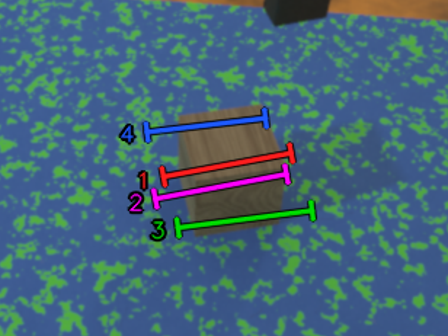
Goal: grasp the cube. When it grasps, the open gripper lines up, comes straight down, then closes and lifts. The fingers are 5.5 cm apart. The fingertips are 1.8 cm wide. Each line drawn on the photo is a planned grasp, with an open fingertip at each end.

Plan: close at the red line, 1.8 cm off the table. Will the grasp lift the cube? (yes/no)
yes
